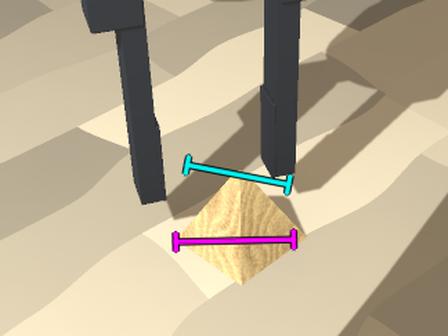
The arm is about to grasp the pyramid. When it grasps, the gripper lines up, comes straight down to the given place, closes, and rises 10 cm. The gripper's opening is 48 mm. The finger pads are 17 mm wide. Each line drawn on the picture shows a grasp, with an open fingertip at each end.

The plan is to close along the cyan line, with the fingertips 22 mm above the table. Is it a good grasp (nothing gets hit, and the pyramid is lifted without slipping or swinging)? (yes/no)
no
